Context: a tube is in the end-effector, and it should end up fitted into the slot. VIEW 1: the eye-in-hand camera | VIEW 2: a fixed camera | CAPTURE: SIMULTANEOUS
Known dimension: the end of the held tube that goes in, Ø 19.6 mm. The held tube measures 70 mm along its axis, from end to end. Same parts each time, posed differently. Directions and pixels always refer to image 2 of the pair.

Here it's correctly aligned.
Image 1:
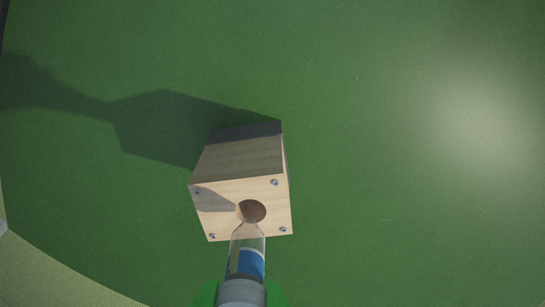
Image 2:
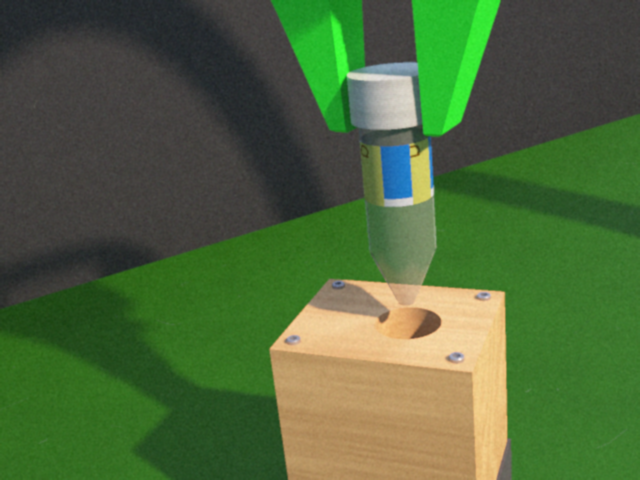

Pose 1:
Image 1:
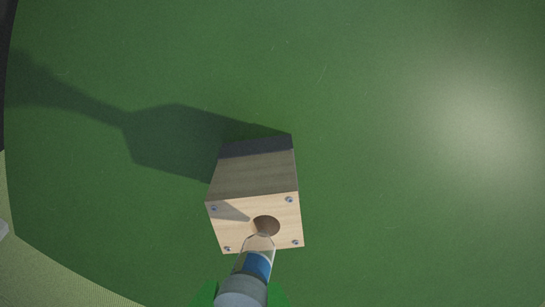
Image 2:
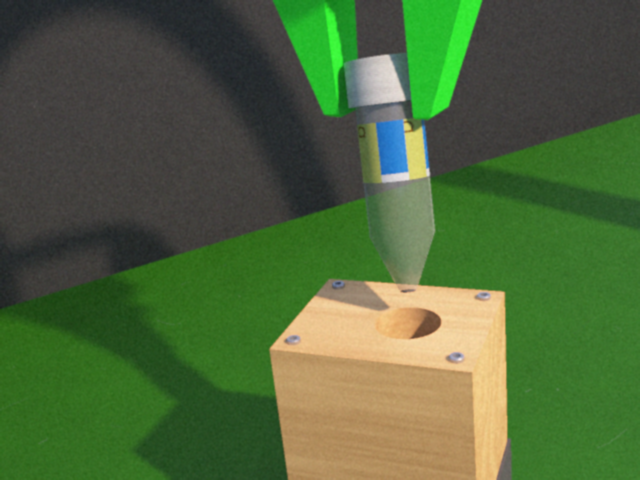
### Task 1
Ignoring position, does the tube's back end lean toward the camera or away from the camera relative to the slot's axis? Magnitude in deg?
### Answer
13.8° away
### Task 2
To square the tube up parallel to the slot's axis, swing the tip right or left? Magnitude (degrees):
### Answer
2.0° left
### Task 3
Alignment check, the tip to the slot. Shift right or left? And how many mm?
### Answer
0.8 mm left
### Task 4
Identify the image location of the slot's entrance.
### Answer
[407, 322]
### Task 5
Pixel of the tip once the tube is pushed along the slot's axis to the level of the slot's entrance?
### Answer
[410, 318]

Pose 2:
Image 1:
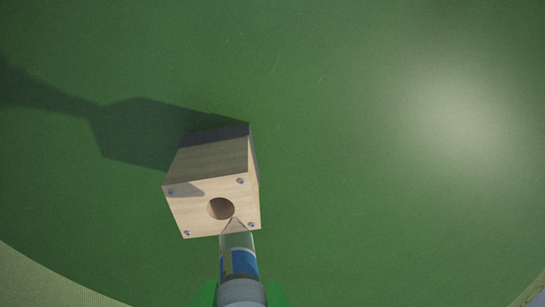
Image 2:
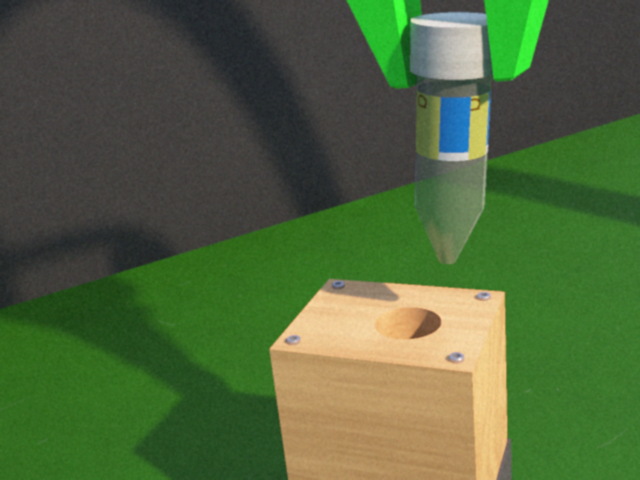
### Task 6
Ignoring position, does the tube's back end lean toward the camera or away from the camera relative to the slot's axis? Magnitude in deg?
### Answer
2.0° toward
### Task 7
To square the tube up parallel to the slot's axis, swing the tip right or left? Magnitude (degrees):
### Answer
4.3° right
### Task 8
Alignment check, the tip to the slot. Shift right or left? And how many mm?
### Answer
12.8 mm left
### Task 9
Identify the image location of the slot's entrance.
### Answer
[407, 322]
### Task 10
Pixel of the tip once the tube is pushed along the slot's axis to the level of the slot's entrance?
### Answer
[449, 318]

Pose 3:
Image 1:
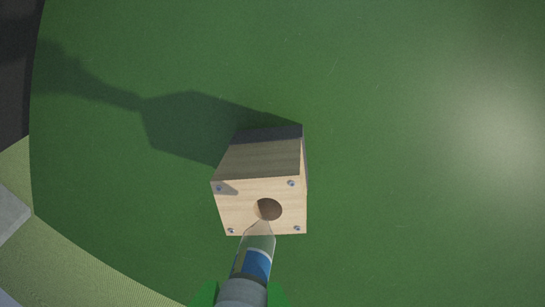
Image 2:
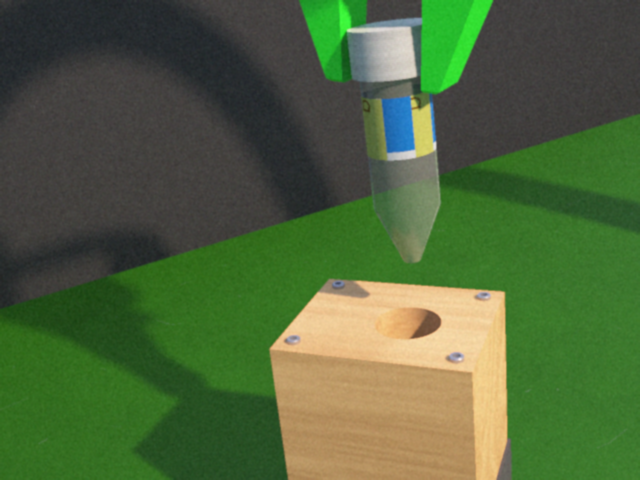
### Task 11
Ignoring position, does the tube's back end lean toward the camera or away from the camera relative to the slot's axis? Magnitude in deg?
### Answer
1.1° away
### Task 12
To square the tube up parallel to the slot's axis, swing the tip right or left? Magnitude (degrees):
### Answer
1.6° left
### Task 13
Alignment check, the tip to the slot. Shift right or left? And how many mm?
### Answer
2.6 mm left
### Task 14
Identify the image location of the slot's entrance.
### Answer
[407, 322]
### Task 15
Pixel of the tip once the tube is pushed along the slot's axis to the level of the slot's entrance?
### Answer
[415, 314]

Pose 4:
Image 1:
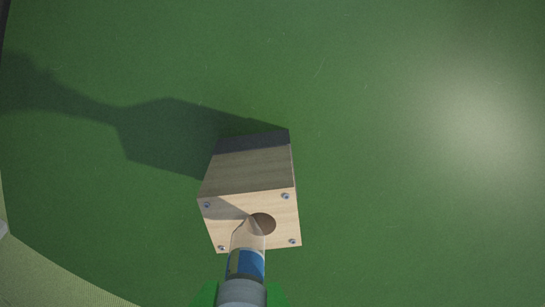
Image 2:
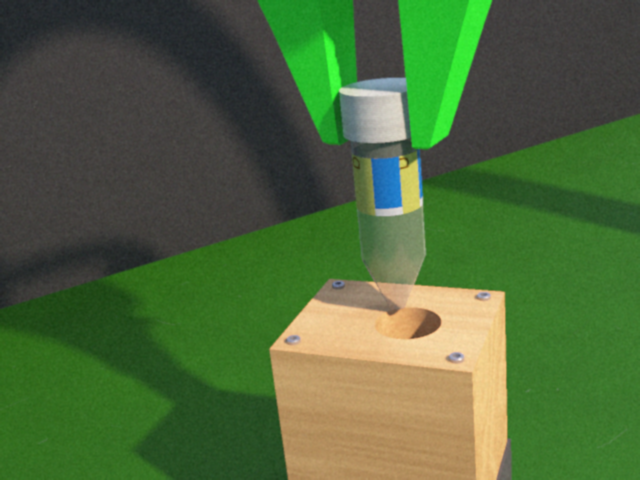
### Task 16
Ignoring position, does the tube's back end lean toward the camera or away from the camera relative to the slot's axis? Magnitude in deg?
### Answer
0.0°
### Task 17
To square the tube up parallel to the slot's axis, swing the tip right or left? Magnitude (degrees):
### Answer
0.0°
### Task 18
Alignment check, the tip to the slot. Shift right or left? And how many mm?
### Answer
2.9 mm right
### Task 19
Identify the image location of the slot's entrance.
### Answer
[407, 322]
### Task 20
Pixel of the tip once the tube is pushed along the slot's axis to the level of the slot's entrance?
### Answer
[397, 310]

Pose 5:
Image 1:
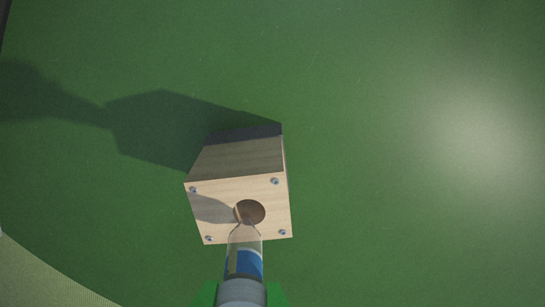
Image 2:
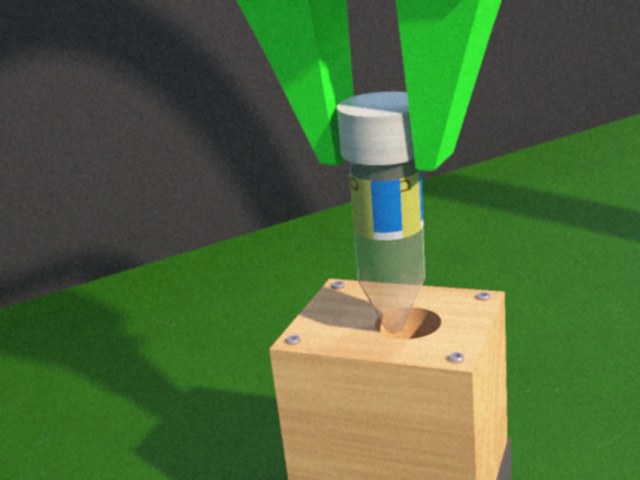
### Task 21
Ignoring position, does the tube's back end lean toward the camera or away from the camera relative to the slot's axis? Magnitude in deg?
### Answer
2.9° toward
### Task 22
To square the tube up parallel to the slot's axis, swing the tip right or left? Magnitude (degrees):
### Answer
1.0° right
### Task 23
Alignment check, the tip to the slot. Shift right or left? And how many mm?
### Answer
4.3 mm right
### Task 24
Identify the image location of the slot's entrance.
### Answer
[407, 322]
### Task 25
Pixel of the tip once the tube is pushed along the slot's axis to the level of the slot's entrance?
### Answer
[394, 329]
